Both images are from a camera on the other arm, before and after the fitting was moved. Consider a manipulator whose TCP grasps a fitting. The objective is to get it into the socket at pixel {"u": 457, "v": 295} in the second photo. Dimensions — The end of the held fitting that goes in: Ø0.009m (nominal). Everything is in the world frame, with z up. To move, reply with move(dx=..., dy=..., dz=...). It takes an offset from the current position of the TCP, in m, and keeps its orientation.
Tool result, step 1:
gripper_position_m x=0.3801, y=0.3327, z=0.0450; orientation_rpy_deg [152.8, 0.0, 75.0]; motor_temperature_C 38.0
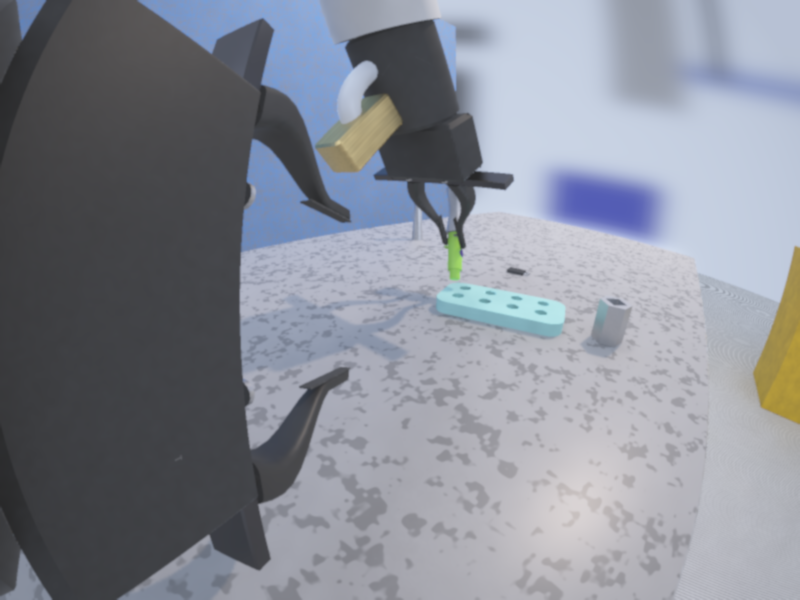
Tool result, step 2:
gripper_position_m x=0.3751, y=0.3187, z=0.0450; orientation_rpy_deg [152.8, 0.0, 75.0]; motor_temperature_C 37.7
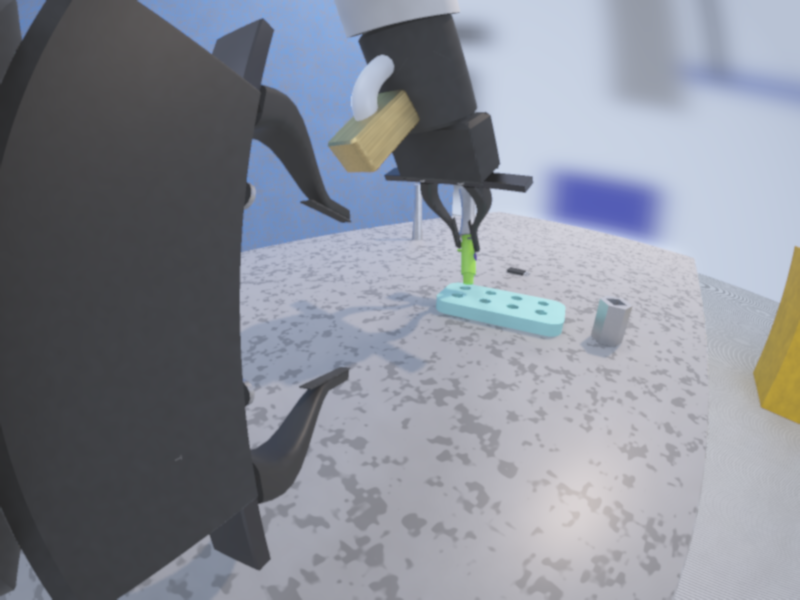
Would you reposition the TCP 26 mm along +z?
move(dx=0.0000, dy=0.0000, dz=0.0260)
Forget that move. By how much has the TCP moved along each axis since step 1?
x=-0.0050, y=-0.0140, z=0.0000
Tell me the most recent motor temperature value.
37.7 C
